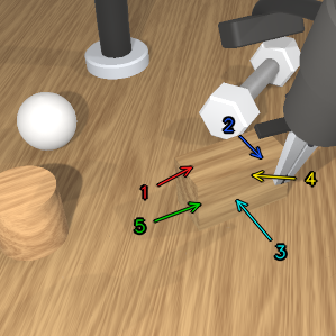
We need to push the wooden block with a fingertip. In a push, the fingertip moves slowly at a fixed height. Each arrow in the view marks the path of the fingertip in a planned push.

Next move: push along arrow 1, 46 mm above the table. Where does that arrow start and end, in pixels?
From [158, 185] to [191, 167]

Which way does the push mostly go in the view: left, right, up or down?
right

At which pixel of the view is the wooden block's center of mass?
[232, 177]

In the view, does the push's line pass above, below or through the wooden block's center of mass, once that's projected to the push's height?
Above it

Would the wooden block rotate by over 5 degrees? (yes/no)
yes
